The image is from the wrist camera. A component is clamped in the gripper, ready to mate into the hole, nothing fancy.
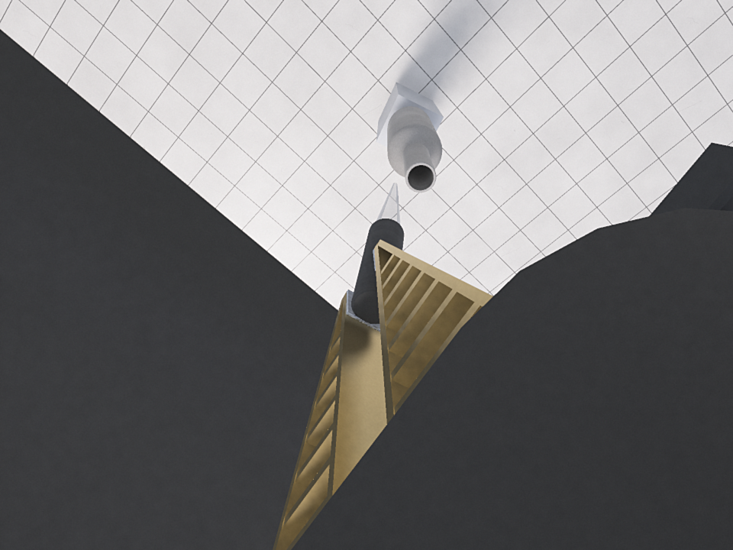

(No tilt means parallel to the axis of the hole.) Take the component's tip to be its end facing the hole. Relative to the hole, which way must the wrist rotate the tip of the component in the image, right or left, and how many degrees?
Left, 4 degrees

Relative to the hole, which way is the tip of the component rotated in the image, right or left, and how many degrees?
Right, 4 degrees

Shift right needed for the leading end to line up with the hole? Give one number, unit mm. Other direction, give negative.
+14.8

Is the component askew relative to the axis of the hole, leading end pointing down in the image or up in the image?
Up

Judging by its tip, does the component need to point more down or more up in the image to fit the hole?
down

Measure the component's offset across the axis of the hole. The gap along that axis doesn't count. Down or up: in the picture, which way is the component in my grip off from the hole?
up

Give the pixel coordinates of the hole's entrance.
(420, 177)

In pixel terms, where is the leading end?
(395, 185)

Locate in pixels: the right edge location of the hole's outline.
(433, 178)

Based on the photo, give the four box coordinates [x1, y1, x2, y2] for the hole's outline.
[407, 165, 433, 190]

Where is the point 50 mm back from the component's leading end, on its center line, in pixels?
(386, 233)

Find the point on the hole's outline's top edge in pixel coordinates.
(421, 165)

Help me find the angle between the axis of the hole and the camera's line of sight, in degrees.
16°

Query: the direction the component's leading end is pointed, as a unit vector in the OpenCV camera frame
[0.11, -0.52, 0.85]

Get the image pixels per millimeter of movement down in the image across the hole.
1.8

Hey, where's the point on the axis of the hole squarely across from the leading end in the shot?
(426, 203)

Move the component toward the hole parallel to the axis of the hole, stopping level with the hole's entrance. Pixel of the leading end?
(393, 162)

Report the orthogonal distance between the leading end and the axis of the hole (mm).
17.1 mm
